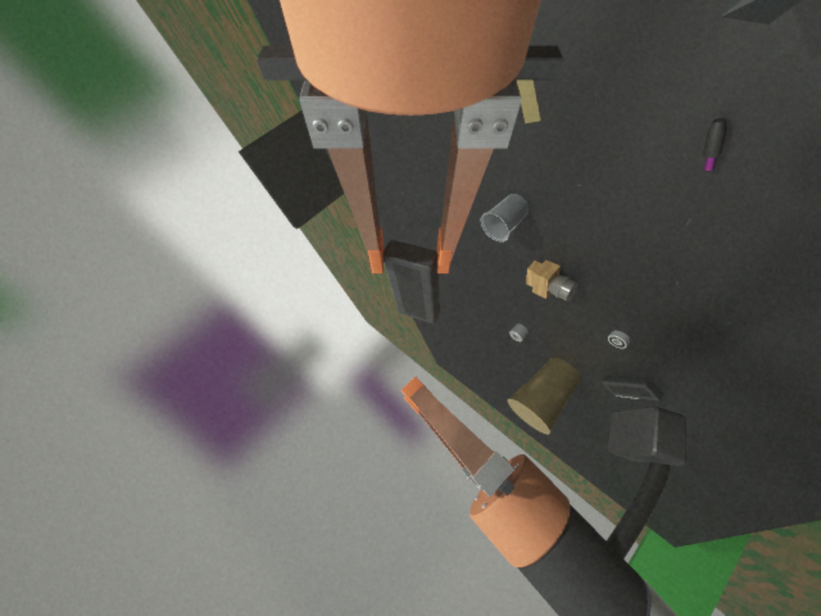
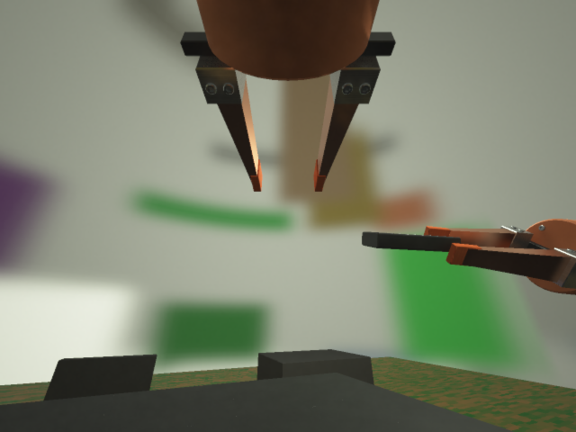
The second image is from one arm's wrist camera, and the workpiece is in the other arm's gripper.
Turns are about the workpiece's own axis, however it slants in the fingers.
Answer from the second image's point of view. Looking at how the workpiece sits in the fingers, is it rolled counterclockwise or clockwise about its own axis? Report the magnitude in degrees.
counterclockwise, 22.0°
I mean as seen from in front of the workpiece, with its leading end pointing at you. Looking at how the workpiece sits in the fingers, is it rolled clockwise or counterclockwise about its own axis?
counterclockwise
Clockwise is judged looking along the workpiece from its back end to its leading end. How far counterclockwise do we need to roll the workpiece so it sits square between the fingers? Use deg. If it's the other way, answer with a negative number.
22.0
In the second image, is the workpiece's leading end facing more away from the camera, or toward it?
toward
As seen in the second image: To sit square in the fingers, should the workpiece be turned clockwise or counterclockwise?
clockwise
